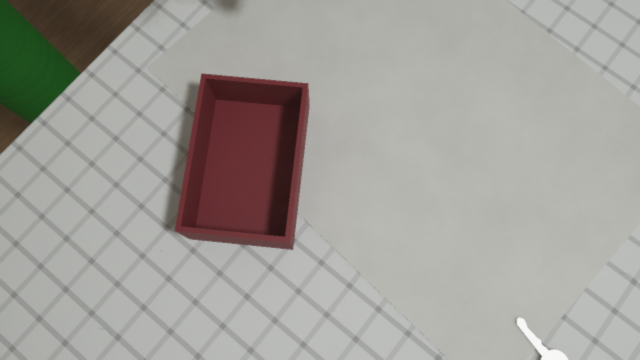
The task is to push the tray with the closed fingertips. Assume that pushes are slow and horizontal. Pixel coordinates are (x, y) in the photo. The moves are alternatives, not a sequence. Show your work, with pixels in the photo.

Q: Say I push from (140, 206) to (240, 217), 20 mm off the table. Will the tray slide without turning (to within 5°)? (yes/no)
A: Center of mass: (248, 164)
Looking along the push, its line passes 44 mm right of the center of mass.
Pushing on the right turns it counterclockwise.
Answer: no

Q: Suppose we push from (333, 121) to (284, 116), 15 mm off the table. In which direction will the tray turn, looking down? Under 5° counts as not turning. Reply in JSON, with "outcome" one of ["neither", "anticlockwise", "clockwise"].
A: Center of mass: (248, 164)
Looking along the push, its line passes 46 mm right of the center of mass.
Pushing on the right turns it counterclockwise.
Answer: {"outcome": "anticlockwise"}

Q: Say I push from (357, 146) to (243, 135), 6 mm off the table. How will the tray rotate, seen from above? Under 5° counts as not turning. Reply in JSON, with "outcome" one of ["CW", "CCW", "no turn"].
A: Center of mass: (248, 164)
Looking along the push, its line passes 28 mm right of the center of mass.
Pushing on the right turns it counterclockwise.
Answer: {"outcome": "CCW"}

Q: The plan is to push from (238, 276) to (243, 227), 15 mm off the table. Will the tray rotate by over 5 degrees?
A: Center of mass: (248, 164)
Looking along the push, its line passes 1 mm right of the center of mass.
That leaves almost no lever to turn it.
Answer: No

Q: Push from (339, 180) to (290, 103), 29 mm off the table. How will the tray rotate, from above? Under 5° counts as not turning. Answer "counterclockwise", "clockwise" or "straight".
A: Center of mass: (248, 164)
Looking along the push, its line passes 55 mm right of the center of mass.
Pushing on the right turns it counterclockwise.
Answer: counterclockwise

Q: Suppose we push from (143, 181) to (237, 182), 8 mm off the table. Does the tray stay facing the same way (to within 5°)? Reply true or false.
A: Center of mass: (248, 164)
Looking along the push, its line passes 13 mm right of the center of mass.
Pushing on the right turns it counterclockwise.
Answer: false
